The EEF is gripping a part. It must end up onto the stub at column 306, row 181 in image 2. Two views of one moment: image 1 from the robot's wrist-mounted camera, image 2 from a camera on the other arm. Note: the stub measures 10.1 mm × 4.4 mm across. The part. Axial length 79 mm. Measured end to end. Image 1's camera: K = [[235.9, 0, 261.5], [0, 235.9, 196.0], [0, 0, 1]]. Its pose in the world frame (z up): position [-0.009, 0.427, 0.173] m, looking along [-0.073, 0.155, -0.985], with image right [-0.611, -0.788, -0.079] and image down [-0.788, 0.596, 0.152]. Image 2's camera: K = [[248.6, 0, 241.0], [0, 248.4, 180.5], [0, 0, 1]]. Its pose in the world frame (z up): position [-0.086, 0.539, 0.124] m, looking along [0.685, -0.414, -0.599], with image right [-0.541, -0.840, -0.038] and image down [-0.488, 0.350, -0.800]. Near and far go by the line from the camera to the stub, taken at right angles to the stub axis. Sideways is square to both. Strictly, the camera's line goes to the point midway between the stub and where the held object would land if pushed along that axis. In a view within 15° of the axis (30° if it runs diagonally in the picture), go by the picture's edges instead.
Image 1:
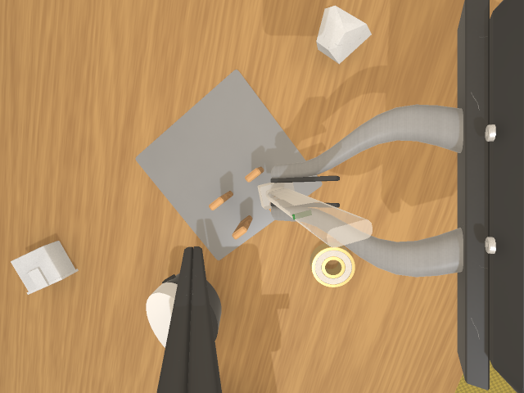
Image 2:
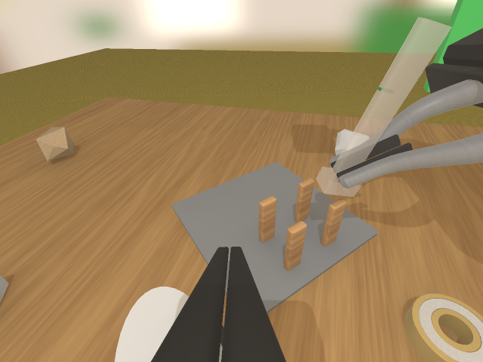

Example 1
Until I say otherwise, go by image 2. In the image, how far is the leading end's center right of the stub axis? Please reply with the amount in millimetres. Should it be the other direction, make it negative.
15.5

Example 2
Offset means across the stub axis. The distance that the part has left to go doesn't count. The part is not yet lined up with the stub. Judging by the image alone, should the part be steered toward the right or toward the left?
Toward the left

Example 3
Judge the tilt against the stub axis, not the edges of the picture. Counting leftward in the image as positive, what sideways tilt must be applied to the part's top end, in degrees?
15.0°

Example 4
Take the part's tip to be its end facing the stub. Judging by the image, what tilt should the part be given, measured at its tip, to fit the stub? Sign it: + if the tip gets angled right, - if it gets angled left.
15.0°

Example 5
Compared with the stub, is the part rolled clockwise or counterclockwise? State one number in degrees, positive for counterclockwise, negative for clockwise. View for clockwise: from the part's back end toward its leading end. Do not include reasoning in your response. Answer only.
-26.0

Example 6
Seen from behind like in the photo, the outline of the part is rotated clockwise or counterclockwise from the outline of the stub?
clockwise

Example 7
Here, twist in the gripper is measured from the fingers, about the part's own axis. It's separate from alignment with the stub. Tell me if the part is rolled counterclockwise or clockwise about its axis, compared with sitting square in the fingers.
Counterclockwise

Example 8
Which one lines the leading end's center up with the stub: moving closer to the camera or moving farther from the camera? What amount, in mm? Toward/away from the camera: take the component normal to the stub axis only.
Farther, 5.9 mm
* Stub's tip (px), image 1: (252, 175)
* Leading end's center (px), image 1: (274, 192)
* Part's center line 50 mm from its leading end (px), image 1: (307, 210)
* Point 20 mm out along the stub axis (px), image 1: (247, 177)
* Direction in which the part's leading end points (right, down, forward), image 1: [-0.19, -0.15, 0.97]
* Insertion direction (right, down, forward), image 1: [0.08, -0.15, 0.99]
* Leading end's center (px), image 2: (334, 187)
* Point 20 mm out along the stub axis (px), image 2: (311, 151)
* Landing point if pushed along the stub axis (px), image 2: (333, 192)
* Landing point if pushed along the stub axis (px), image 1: (274, 191)
